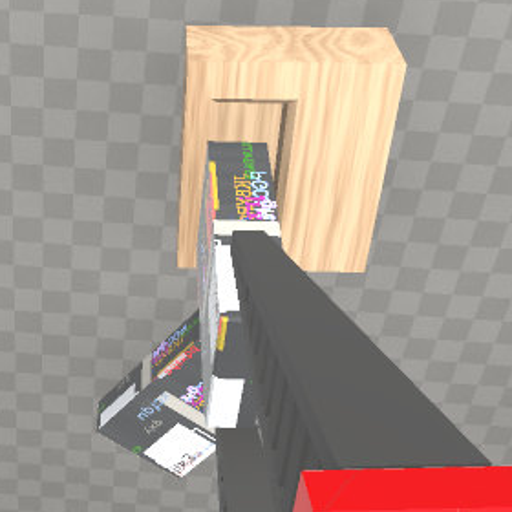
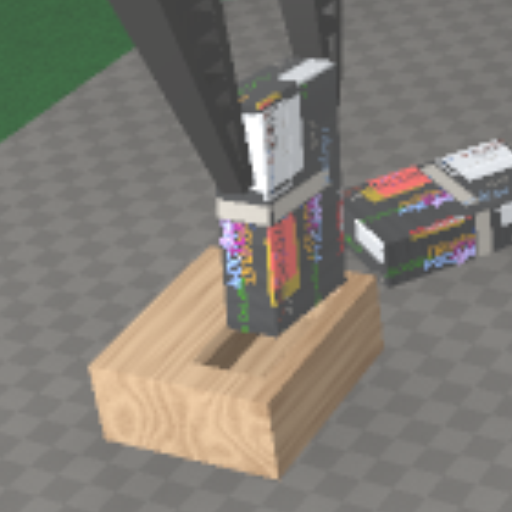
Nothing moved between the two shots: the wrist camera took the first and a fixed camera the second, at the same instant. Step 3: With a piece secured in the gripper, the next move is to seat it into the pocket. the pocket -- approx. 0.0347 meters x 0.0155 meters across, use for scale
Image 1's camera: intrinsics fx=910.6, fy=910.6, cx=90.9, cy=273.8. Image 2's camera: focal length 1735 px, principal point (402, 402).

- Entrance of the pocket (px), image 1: (246, 175)
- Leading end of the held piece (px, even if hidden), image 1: (229, 197)
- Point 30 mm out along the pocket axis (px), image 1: (256, 250)
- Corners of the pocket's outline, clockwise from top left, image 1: (217, 105), (289, 106), (272, 239), (207, 238)
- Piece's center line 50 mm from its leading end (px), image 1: (245, 366)
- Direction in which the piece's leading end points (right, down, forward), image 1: [0.05, -0.70, 0.71]
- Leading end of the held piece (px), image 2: (288, 306)
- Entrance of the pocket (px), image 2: (268, 324)
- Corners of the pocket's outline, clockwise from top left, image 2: (274, 280), (333, 290), (261, 372), (200, 359)
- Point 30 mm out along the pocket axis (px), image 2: (251, 208)
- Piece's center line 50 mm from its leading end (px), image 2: (274, 92)
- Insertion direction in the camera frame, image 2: [0.08, 0.81, 0.58]
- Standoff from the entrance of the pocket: 3.3 mm
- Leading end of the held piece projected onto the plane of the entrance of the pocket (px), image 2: (290, 318)
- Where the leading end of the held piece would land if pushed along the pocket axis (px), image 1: (228, 190)
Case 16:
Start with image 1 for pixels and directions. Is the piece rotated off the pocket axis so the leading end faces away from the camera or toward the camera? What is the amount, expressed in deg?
Toward, 8°
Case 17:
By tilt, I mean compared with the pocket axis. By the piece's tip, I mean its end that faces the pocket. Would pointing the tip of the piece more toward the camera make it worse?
Yes
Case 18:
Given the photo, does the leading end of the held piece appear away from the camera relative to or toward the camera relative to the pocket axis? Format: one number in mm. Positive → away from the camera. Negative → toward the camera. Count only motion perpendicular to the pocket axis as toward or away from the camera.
3.1
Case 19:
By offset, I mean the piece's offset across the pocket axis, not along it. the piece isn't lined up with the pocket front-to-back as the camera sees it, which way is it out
back, away from the camera
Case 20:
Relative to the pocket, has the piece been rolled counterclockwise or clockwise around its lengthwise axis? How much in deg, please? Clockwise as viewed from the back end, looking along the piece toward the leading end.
Clockwise, 1°
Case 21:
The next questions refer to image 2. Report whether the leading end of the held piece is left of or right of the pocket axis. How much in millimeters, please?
Right, 5.1 mm
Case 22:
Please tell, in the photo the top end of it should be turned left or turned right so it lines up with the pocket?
left
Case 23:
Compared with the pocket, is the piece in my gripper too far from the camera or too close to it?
It's too far from the camera.
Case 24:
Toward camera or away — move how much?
1.3 mm toward the camera.
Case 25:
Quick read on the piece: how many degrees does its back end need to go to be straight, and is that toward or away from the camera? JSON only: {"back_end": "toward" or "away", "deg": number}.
{"back_end": "toward", "deg": 7}
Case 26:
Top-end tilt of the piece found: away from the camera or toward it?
The top end is tilted 7° away from the camera.
